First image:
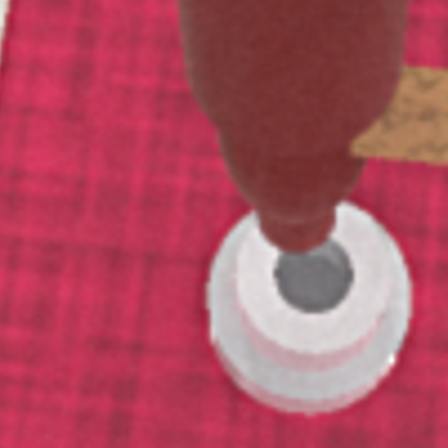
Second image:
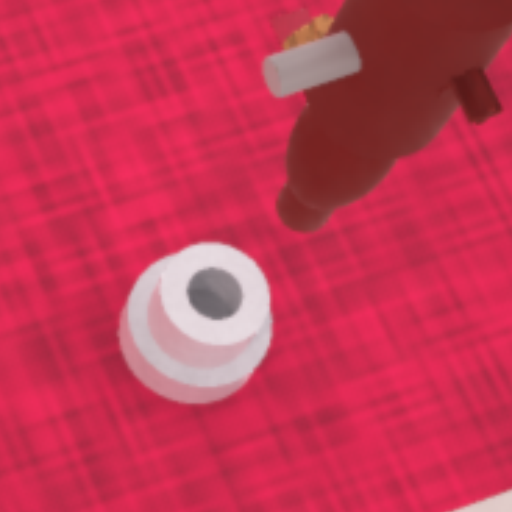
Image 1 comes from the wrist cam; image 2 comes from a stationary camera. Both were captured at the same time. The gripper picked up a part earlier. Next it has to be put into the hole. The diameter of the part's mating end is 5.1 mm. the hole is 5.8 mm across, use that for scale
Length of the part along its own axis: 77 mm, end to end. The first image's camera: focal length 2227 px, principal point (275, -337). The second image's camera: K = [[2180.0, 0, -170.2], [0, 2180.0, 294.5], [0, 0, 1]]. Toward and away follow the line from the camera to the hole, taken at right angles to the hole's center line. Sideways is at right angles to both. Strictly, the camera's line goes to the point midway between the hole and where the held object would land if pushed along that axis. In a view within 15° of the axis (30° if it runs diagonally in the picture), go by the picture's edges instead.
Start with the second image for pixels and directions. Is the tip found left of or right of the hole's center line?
right
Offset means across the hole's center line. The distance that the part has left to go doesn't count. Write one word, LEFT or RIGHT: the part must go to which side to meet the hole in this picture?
LEFT
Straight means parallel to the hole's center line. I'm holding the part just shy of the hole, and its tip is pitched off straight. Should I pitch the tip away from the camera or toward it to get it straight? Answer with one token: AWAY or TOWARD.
TOWARD
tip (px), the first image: (296, 215)
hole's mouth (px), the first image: (313, 273)
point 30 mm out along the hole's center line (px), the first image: (336, 153)
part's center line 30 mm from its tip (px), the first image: (293, 22)
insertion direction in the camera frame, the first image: [-0.03, 0.49, 0.87]
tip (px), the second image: (302, 208)
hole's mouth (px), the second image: (215, 293)
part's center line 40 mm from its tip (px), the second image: (425, 17)
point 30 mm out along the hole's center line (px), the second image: (292, 163)
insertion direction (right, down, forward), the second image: [-0.07, 0.39, 0.92]
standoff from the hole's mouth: 23.0 mm
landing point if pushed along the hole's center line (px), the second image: (242, 303)
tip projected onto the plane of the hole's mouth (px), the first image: (284, 300)
